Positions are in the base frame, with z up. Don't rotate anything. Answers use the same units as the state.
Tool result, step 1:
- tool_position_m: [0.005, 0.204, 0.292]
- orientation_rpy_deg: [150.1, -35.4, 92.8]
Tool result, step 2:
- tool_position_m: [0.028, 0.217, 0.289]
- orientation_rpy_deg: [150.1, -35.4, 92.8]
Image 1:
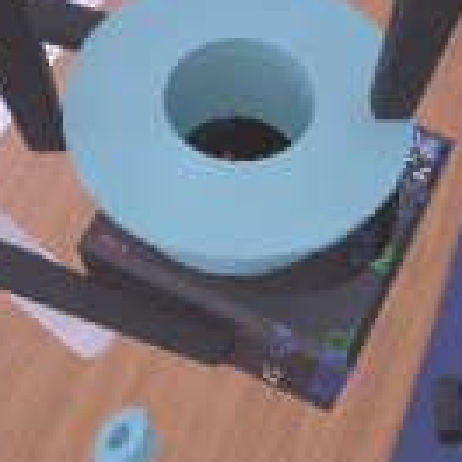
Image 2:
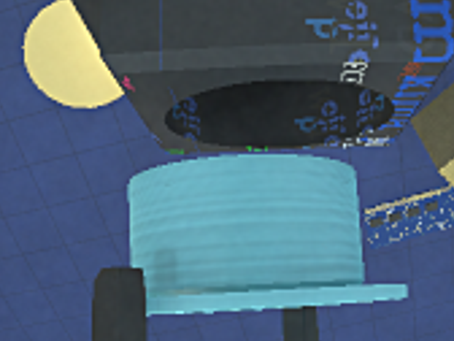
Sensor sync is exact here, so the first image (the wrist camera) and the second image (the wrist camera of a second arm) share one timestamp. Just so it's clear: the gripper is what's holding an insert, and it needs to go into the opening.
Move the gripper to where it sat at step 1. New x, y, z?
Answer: [0.005, 0.204, 0.292]
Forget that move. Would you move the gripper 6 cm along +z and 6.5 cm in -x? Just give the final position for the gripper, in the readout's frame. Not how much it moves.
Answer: [-0.037, 0.217, 0.349]
